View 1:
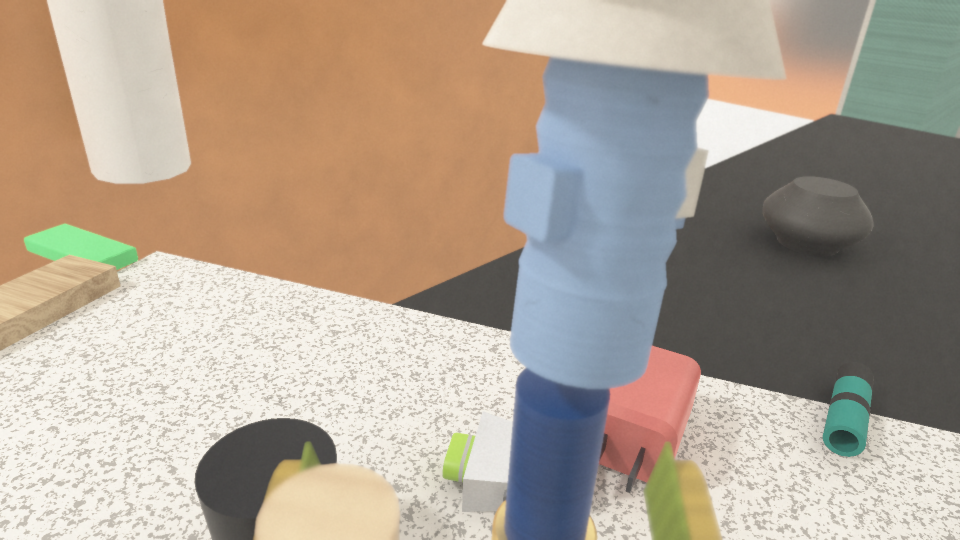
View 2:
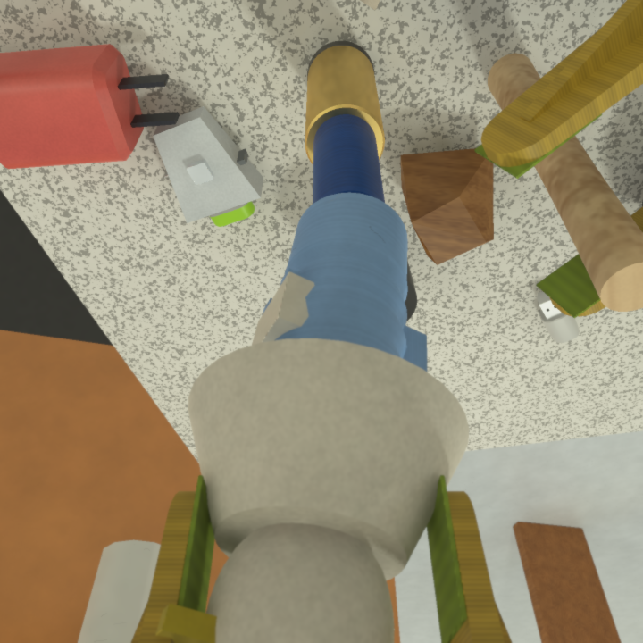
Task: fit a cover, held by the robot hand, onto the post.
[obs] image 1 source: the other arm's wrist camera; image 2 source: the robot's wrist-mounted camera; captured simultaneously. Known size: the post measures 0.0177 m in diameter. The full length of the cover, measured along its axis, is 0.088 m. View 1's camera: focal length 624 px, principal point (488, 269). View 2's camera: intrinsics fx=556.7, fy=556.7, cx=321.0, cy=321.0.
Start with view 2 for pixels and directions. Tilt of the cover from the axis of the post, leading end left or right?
right
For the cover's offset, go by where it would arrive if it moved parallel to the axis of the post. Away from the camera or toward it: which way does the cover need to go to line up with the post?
away
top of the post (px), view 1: (562, 387)
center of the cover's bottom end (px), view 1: (577, 352)
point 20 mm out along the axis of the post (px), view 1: (574, 295)
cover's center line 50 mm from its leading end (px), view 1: (628, 60)
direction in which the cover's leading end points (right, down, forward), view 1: [-0.10, 0.92, 0.37]
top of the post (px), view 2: (349, 223)
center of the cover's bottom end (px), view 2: (351, 240)
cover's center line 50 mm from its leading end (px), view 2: (325, 432)
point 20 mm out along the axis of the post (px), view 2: (352, 279)
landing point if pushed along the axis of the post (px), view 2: (349, 216)
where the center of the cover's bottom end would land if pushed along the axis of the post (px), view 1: (572, 391)
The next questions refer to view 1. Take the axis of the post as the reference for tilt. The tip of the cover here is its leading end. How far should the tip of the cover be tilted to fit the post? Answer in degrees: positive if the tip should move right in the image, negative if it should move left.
+2°
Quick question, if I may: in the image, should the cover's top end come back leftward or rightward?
It should come back 2° leftward.
